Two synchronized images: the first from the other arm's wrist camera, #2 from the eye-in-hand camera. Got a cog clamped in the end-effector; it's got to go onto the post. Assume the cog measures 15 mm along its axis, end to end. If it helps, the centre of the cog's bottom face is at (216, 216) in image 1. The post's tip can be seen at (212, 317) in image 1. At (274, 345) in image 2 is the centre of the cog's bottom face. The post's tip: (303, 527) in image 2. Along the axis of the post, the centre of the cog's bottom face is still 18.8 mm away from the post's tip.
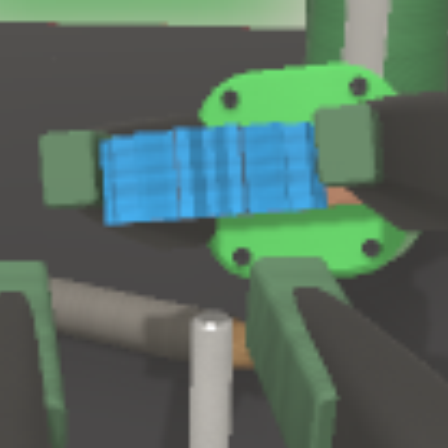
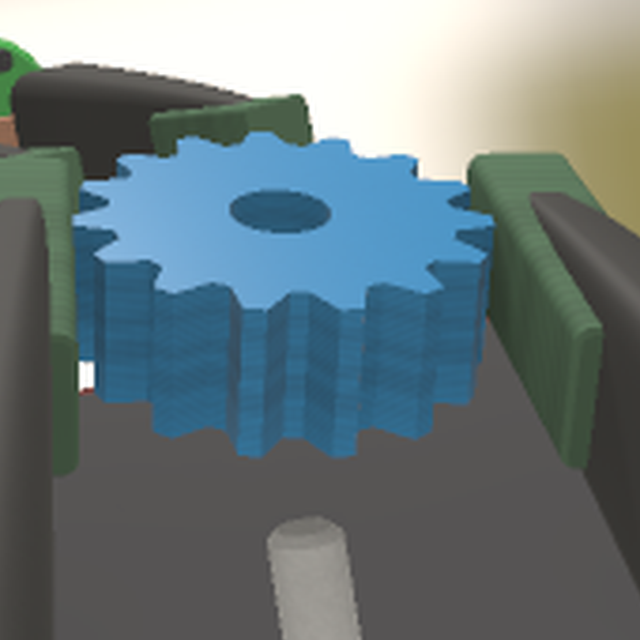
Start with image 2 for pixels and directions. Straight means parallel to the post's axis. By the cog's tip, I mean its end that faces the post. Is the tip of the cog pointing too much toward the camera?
No

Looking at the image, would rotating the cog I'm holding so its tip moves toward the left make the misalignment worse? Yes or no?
Yes

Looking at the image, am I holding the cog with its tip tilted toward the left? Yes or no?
Yes
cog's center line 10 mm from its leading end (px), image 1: (212, 159)
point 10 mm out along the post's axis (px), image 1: (213, 266)
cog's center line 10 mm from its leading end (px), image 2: (278, 254)
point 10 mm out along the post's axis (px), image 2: (287, 428)
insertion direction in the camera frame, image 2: [0.17, 0.99, 0.03]
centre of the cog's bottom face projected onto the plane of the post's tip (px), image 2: (305, 532)
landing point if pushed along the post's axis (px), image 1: (215, 313)
